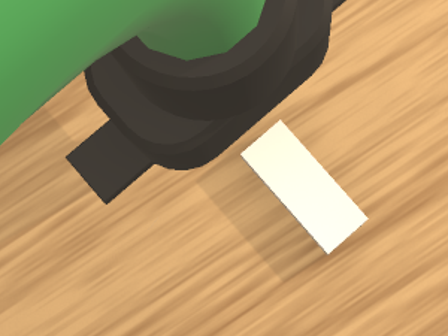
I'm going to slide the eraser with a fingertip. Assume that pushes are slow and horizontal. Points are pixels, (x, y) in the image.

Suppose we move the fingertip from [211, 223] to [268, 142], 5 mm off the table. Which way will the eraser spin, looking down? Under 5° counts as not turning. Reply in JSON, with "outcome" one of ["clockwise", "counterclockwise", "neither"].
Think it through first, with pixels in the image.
In the image, it goes mostly up.
The center of mass is at [303, 187].
The push's line passes left of the center of mass.
Pushing up, left of the center of mass, turns it clockwise.
Answer: {"outcome": "clockwise"}
